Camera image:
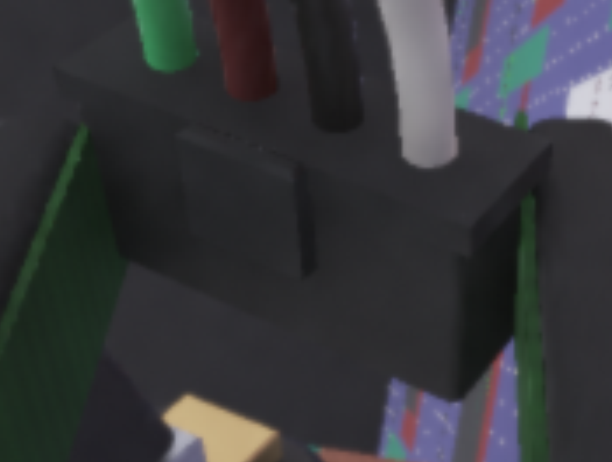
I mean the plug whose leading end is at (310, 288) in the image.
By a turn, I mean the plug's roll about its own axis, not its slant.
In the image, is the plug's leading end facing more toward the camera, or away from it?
away

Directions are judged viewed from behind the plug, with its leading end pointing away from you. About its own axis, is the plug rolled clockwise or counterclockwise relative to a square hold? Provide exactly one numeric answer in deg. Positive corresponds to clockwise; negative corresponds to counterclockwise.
31
